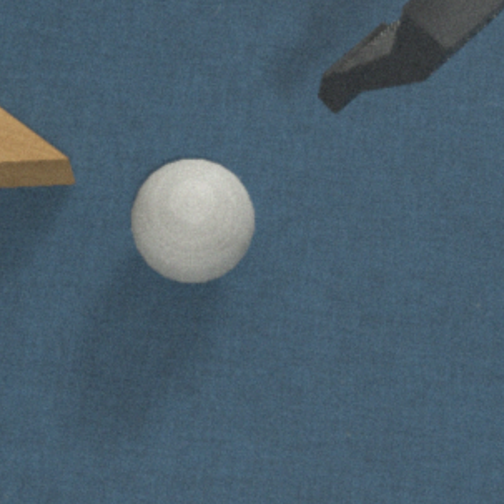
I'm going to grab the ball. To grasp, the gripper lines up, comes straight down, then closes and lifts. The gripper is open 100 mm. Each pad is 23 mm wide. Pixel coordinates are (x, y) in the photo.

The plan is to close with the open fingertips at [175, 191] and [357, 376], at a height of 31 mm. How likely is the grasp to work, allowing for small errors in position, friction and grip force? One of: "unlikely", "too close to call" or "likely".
unlikely
